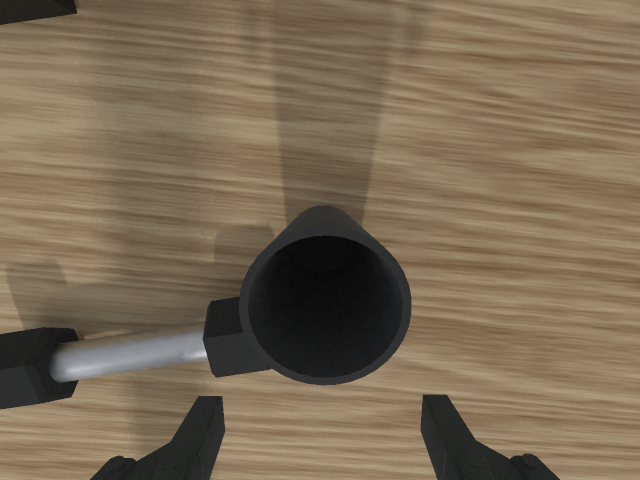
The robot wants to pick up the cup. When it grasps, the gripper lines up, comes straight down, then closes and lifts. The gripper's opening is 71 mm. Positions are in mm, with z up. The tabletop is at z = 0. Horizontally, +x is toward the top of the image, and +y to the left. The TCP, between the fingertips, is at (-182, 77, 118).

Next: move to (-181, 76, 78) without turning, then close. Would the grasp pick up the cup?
No
